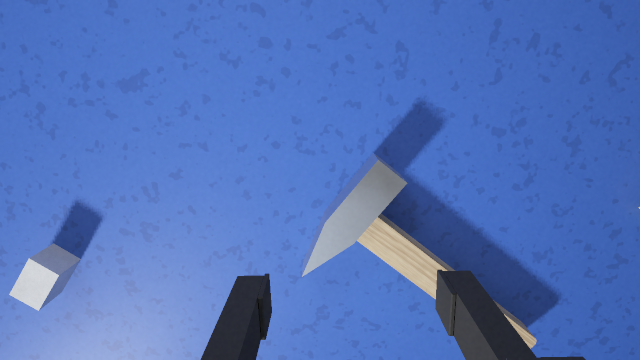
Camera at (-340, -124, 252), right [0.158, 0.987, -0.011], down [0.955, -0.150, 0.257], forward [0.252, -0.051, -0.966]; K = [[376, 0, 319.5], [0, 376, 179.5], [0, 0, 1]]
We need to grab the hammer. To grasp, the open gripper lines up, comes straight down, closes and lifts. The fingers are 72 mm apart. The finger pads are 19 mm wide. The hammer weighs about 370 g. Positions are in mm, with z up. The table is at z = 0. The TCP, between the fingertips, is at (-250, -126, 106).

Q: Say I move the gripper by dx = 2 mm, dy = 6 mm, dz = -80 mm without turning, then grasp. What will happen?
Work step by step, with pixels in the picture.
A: Open fingertips: (297, 226) and (409, 223)
Their height above the table: 26 mm
Way in: clear.
Between the pads: nothing. They close 2 mm short of it.
Answer: The fingers miss it, and close on air.

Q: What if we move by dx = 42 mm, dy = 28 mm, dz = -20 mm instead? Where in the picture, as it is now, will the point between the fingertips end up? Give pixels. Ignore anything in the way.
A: (416, 334)

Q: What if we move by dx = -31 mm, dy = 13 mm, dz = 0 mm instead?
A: (374, 220)

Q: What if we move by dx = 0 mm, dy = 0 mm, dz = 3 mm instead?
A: (353, 294)
